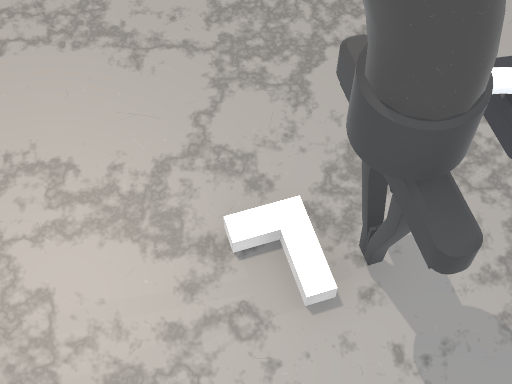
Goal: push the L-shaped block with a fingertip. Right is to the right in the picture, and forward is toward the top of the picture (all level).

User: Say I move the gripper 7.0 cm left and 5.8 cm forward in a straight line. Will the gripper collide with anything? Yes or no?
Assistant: Yes
